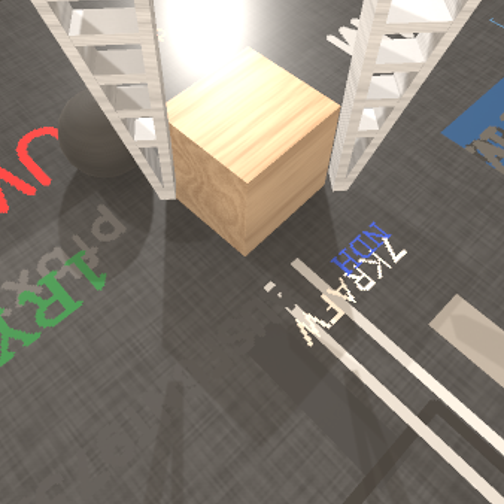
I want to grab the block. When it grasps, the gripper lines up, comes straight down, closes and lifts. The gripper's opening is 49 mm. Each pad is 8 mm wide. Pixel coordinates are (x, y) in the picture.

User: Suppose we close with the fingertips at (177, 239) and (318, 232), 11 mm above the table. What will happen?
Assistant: It slips out as the fingers close.
